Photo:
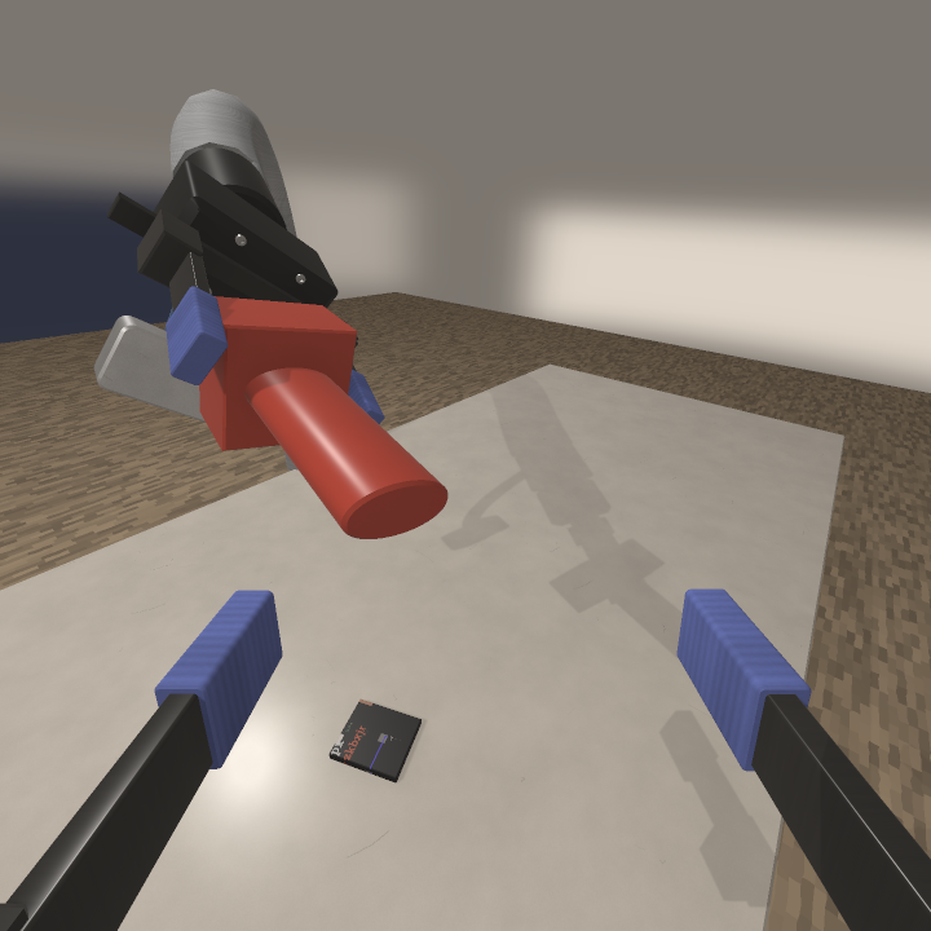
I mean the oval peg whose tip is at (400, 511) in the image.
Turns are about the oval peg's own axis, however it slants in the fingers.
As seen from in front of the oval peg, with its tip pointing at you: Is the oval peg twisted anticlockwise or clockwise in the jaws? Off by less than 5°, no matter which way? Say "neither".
Anticlockwise
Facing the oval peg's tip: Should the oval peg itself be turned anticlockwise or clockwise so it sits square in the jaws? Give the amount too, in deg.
26° clockwise
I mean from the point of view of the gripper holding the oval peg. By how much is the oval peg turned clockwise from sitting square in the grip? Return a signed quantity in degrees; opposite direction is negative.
26
